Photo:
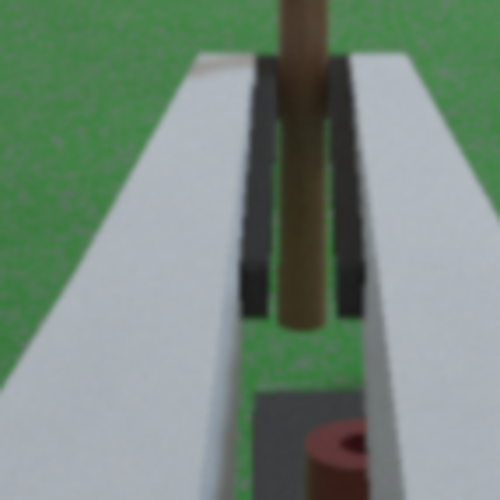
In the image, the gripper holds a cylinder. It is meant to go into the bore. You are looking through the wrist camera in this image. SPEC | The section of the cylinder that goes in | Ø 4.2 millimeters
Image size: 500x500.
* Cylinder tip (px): (301, 322)
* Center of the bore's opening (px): (364, 443)
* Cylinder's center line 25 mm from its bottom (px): (302, 32)
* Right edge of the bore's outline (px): (390, 443)
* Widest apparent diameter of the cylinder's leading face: 49 px
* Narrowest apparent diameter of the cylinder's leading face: 19 px
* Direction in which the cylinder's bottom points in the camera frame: [-0.01, 0.99, 0.17]
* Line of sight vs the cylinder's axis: 67 deg
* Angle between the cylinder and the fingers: 94 deg
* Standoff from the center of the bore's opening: 10.6 mm
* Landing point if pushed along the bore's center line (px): (301, 443)

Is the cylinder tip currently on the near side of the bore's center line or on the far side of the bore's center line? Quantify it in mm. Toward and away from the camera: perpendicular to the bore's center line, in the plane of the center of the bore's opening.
Near side, 0.1 mm

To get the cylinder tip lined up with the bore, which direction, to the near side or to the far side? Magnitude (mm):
Far side, 0.1 mm

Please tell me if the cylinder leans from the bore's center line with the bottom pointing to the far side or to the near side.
Far side

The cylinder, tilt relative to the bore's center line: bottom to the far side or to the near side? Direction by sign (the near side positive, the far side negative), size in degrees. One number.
-3

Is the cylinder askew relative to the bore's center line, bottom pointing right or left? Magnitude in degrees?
0 deg

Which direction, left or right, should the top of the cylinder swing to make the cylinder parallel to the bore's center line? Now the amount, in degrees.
0 deg

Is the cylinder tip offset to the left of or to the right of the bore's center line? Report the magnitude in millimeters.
Left, 5.3 mm
